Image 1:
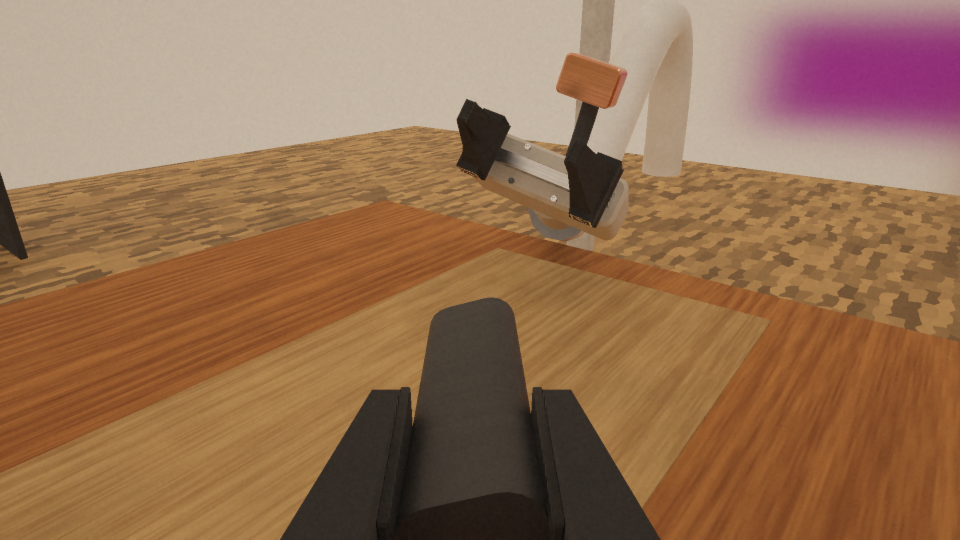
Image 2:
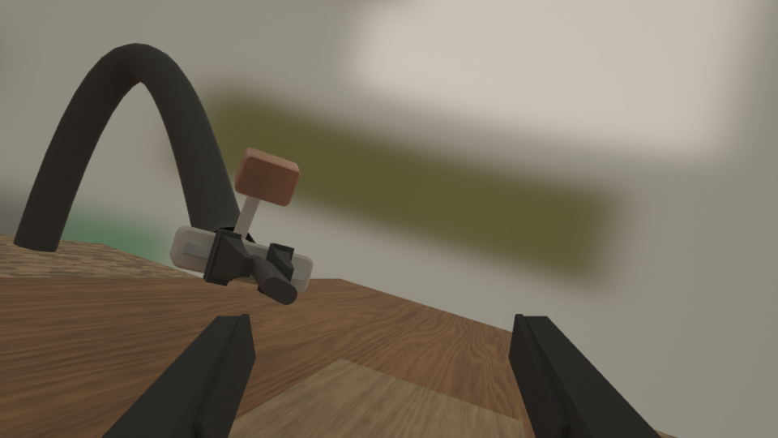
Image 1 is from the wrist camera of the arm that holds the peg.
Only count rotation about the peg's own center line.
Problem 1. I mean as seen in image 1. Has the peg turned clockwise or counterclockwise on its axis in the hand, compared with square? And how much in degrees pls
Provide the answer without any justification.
15° counterclockwise
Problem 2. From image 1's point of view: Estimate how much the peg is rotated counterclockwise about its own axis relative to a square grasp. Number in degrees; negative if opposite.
15
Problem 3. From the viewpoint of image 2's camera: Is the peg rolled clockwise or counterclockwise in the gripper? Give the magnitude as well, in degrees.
15° clockwise
